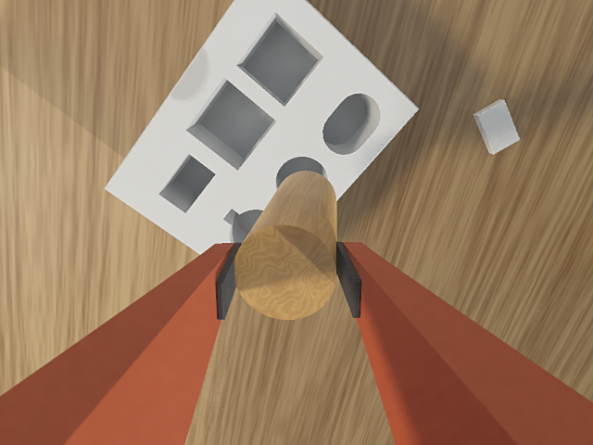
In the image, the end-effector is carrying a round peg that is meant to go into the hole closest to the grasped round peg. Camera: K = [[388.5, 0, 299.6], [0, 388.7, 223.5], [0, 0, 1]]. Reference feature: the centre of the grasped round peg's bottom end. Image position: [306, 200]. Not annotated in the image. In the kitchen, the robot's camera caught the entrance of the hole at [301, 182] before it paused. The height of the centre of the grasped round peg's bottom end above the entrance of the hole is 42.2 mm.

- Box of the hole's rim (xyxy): [275, 156, 328, 207]
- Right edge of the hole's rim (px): [328, 182]
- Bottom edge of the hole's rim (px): [301, 207]
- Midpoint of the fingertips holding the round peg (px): [288, 256]
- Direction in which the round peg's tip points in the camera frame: [0.09, -0.31, 0.95]
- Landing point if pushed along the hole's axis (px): [302, 180]
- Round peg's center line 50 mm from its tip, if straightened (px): [312, 239]
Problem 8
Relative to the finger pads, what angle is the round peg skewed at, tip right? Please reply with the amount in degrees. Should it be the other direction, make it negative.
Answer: +6.8
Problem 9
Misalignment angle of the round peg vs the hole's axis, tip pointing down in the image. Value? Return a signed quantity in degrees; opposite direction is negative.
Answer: +2.4
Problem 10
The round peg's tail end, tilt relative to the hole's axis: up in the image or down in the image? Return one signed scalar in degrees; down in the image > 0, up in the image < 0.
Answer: -2.4
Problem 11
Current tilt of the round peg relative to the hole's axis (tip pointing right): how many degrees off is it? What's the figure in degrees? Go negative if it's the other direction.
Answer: +7.1
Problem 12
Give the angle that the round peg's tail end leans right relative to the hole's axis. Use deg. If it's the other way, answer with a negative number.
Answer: -7.1
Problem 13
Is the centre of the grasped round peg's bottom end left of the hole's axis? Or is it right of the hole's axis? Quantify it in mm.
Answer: Right, 0.4 mm
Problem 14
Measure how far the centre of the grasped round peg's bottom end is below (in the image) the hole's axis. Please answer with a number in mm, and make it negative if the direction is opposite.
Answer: -1.5
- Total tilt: 7.6 deg
